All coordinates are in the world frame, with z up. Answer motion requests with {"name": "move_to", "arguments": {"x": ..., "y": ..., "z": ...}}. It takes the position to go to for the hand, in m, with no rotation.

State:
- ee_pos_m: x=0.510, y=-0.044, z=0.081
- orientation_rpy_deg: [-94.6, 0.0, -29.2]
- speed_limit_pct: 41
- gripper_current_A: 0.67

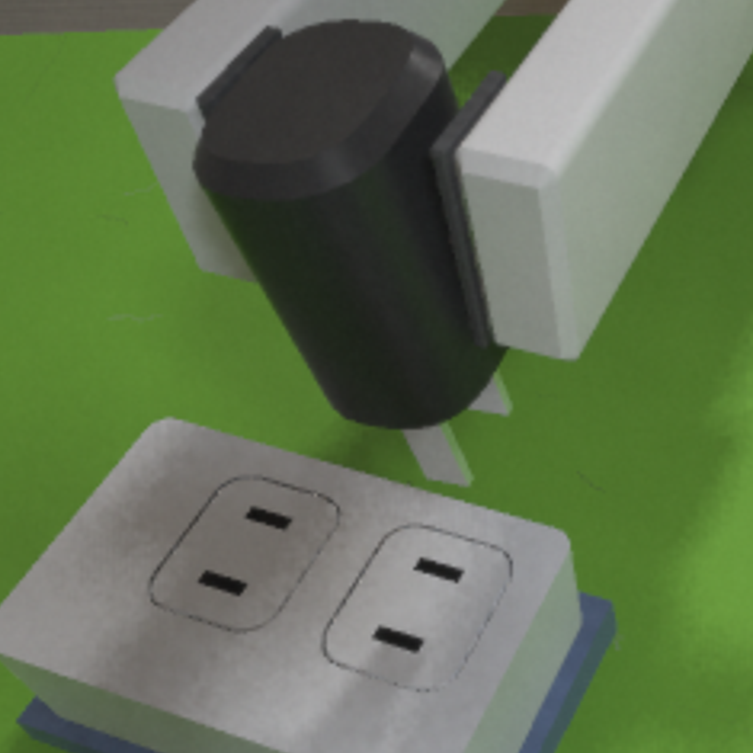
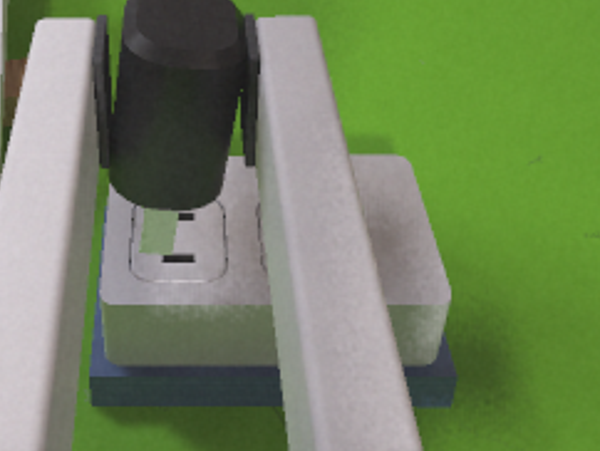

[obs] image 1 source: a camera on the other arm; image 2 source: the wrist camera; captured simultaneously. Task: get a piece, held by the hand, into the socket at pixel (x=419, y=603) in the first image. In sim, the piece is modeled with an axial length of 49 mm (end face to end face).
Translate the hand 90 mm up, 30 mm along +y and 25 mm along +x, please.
{"name": "move_to", "arguments": {"x": 0.535, "y": -0.014, "z": 0.171}}

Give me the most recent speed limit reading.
41%
